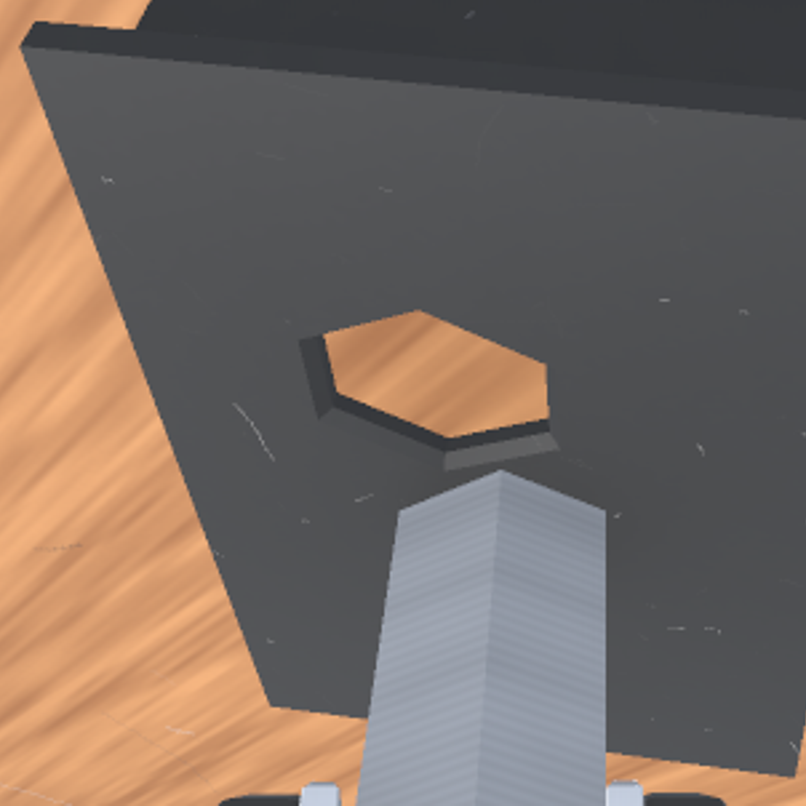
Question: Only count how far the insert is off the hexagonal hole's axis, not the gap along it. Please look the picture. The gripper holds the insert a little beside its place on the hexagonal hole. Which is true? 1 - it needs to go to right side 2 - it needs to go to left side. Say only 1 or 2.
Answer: 2
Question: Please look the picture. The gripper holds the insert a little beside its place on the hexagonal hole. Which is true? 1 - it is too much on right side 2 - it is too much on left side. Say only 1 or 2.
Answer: 1
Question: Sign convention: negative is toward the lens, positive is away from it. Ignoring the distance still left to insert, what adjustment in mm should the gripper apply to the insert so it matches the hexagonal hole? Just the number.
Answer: -12.5
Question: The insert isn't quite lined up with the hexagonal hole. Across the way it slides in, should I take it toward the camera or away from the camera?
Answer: toward
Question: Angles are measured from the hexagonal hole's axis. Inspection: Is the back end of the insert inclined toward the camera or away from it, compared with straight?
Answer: The back end is inclined 12° toward the camera.
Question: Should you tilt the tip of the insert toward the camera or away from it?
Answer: toward
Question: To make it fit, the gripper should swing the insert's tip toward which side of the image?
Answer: Right
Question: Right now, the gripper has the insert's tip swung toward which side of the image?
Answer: Left
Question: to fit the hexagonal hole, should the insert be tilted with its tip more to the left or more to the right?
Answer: right
